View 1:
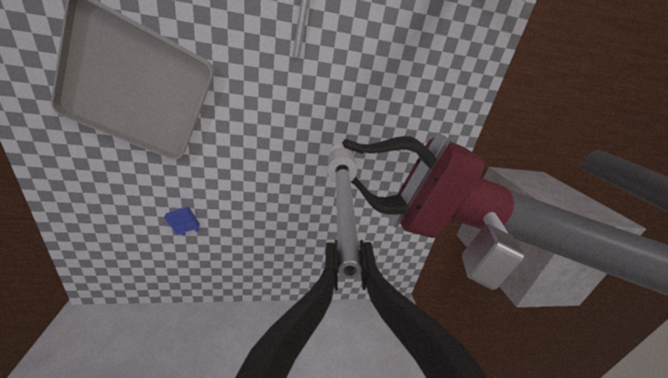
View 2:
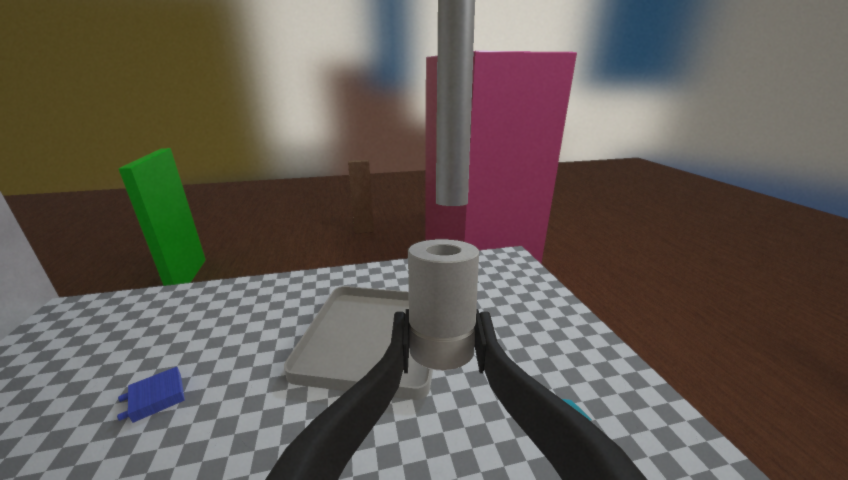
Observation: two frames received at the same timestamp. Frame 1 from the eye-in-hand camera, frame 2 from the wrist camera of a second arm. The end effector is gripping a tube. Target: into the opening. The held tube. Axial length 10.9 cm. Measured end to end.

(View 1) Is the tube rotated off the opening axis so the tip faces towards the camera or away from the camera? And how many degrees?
0°
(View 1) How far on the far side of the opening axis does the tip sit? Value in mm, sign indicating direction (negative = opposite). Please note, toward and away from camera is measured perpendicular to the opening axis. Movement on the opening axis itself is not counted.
-3
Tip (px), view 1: (342, 175)
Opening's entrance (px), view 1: (342, 171)
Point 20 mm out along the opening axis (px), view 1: (343, 180)
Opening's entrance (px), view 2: (443, 249)
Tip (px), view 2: (451, 202)
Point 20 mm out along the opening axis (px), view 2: (444, 194)
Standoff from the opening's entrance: 17 mm
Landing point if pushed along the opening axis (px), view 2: (450, 248)
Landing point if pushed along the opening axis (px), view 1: (342, 168)
